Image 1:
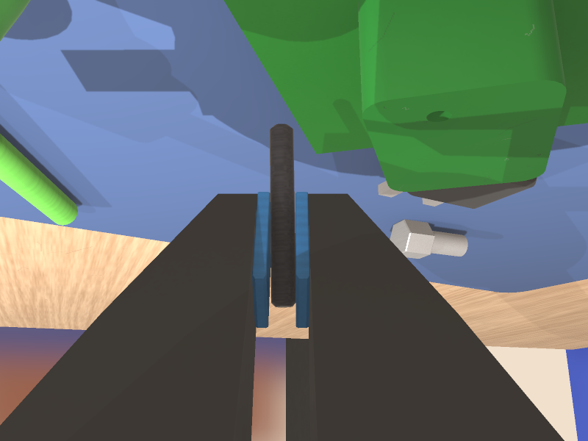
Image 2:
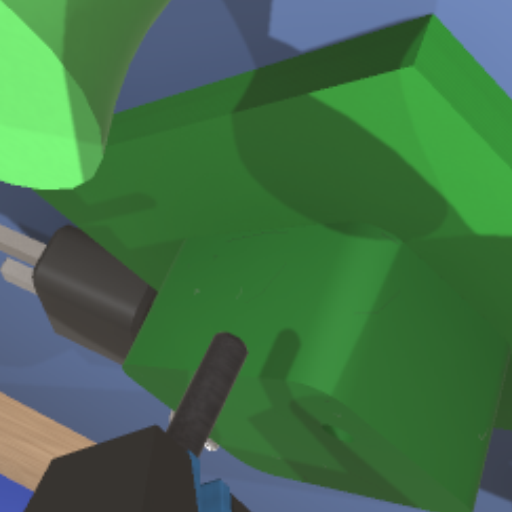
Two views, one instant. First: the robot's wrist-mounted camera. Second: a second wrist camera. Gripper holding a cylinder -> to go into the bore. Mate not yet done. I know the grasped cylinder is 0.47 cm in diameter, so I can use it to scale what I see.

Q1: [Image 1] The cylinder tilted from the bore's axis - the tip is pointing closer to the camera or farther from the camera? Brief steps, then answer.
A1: Tip at [281, 126]
30 mm back along its center line: [283, 276]
If it were straight, that would be at [281, 274]
The difference has a component of 3.0 px farther from the camera
At about 1.38 px/mm, that's 3.0 / 1.38 = 2.2 mm
Its tail end leans asin(2.2 / 30) = 4° that way, so its tip points closer to the camera
Final answer: Closer

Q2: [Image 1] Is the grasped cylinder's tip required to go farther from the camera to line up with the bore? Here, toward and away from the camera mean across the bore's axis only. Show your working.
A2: Image 1: tip at [281, 126], bore at [438, 116]
Image 2: tip at [233, 338], bore at [337, 433]
Let g be the gap along the axis, d the offset away from image 1's camera, and s the offset to the right in image 1
s ≈ -31.4 mm
In image 1 it looks -1.6 mm out along the axis: 0.9 g + 0.44 d + 0.06 s = -1.6
In image 2 it looks -15.3 mm across the axis (right is positive): -0.79 d + 0.61 s = -15.3
Solving: g = 2.7 mm, d = -4.9 mm
Final answer: Yes
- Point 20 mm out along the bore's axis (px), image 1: [446, 210]
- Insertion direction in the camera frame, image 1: [-0.01, -0.95, 0.30]
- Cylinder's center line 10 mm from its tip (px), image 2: [197, 414]
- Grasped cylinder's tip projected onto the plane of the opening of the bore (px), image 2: [242, 319]
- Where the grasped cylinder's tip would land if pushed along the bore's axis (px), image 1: [281, 114]

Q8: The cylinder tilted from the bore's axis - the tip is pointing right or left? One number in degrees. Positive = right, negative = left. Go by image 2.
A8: 3

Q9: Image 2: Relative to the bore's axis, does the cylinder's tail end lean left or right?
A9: Left
